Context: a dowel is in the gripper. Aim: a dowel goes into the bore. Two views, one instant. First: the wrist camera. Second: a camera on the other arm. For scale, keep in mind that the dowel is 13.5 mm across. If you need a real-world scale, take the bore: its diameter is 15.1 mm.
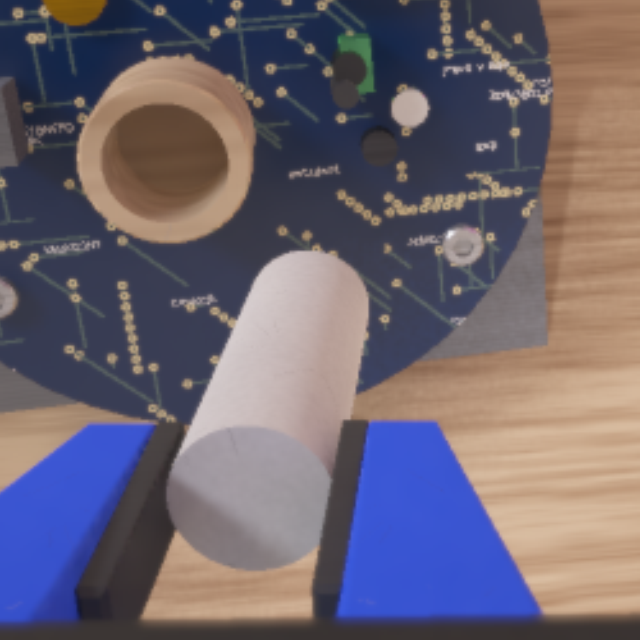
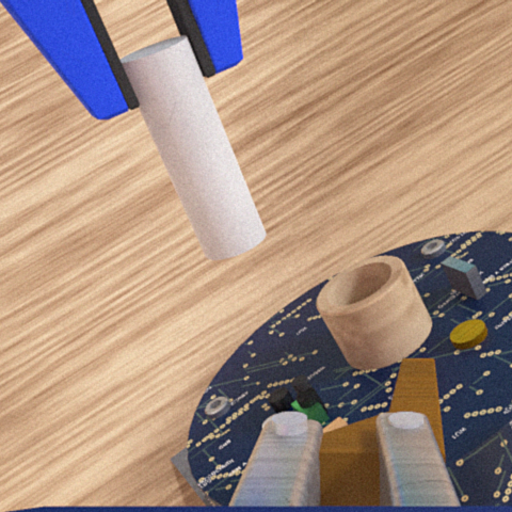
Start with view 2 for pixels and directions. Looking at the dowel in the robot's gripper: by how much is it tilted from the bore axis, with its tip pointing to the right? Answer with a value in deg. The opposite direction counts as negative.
-8
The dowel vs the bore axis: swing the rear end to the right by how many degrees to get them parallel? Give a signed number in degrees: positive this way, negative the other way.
-8
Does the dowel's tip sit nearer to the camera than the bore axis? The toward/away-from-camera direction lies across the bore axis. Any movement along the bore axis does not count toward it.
no
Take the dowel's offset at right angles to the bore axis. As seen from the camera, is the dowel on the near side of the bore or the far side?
far
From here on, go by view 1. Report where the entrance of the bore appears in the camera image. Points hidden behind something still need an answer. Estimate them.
(165, 164)
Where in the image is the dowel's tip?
(309, 306)
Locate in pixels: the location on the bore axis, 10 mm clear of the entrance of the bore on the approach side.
(157, 187)
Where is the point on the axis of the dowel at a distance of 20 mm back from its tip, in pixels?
(285, 385)
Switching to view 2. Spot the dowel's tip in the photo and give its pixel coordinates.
(235, 244)
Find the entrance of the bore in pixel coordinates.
(359, 283)
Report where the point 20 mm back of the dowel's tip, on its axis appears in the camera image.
(196, 153)
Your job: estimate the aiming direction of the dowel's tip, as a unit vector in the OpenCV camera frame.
[0.29, 0.80, 0.53]
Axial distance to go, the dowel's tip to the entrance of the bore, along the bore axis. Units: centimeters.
1.74 cm
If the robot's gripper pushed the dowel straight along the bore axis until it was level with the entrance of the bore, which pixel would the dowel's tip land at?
(275, 310)
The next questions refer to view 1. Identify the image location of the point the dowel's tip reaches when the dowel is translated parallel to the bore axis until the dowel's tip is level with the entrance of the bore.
(306, 253)
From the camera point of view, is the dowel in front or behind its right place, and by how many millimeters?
Behind, 9.5 mm
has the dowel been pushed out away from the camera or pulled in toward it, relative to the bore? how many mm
pushed out away from the camera, 9.5 mm
